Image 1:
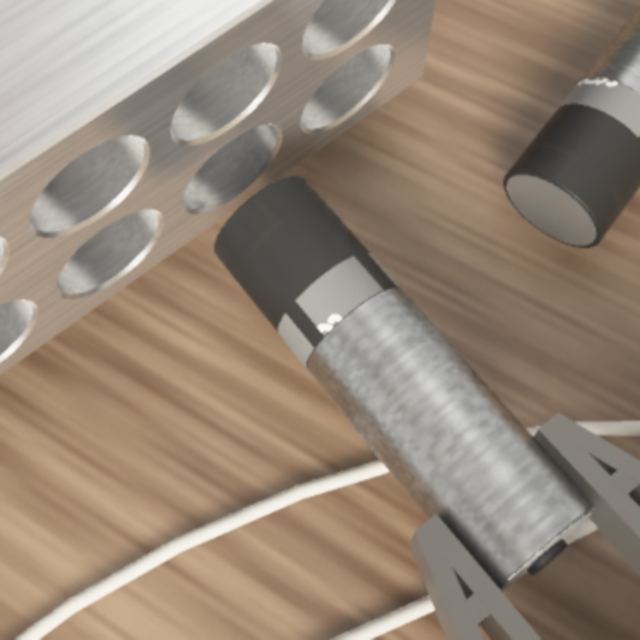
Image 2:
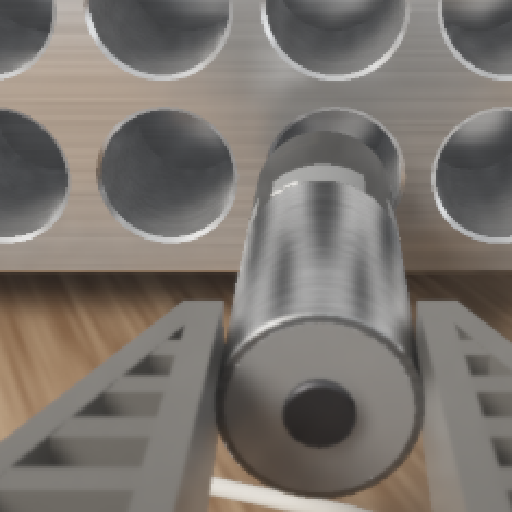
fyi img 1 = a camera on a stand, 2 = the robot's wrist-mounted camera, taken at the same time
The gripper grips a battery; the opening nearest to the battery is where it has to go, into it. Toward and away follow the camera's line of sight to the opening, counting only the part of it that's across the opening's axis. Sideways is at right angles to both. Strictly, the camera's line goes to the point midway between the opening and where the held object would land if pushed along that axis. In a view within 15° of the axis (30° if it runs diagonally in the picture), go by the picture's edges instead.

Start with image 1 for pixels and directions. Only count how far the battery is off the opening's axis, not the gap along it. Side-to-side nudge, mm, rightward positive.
2 mm

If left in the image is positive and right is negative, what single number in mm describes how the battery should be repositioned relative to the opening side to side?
-2 mm
